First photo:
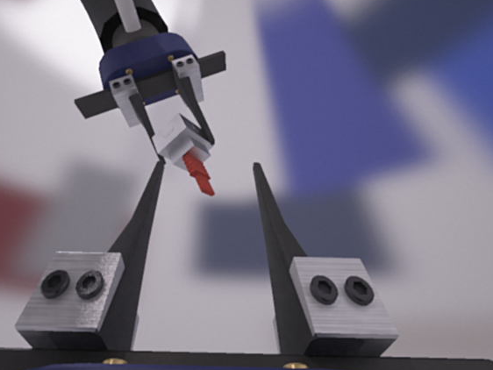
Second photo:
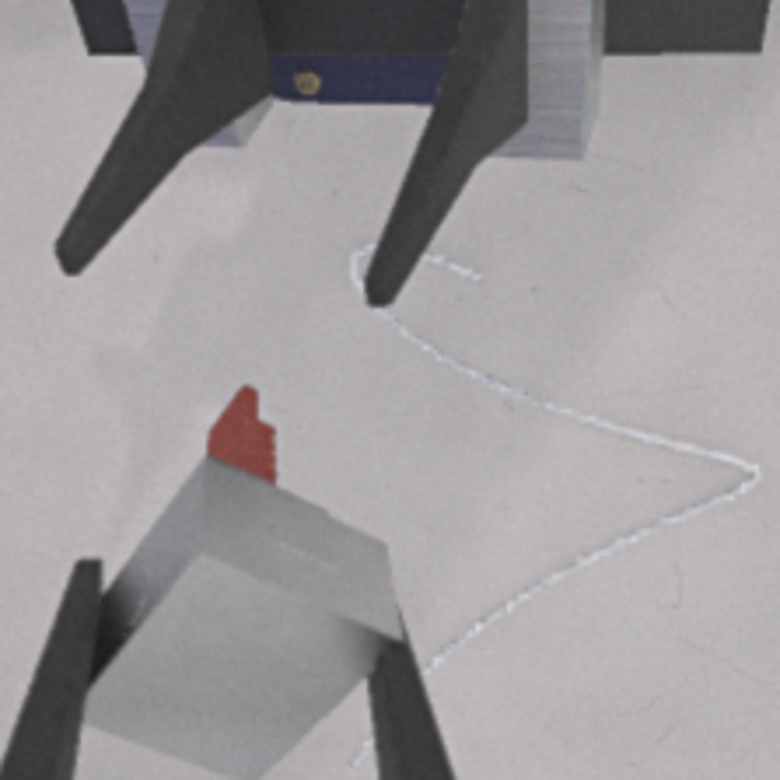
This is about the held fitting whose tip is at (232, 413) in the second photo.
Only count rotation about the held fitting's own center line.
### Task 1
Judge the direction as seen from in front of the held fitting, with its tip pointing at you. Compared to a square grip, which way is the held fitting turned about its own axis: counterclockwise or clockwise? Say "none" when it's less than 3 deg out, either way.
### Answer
counterclockwise
